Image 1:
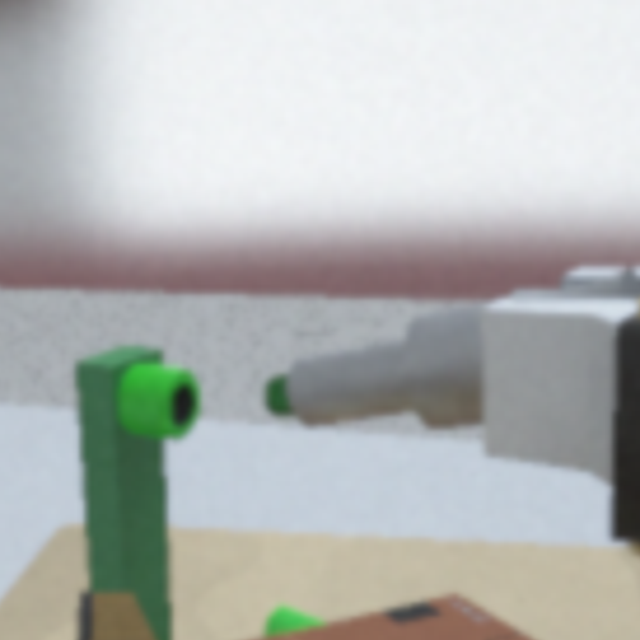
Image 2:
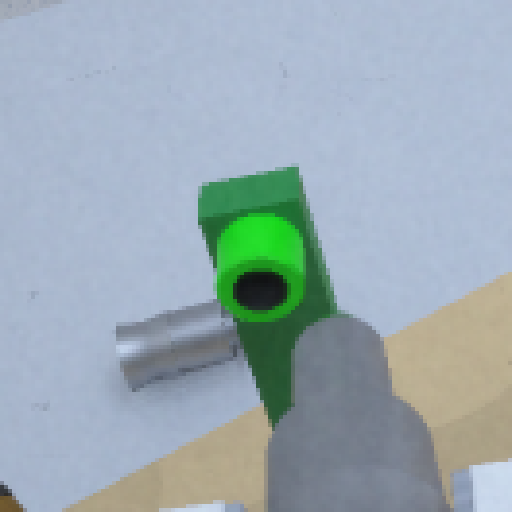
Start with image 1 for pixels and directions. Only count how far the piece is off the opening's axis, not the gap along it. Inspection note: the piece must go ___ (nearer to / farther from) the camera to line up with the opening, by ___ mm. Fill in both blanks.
Nearer to, 9 mm

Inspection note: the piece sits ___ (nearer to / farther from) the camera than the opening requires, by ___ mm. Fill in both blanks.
Farther from, 9 mm

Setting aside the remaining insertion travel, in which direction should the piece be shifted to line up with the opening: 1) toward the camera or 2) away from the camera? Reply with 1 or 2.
1

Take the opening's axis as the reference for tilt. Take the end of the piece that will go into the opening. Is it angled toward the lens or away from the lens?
Away from the lens

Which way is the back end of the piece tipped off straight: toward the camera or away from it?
The back end is tipped toward the camera.

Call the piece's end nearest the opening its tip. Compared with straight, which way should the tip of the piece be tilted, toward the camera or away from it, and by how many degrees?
Toward the camera, 2°

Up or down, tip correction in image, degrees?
Up 15°

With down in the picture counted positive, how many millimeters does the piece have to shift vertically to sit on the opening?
3 mm
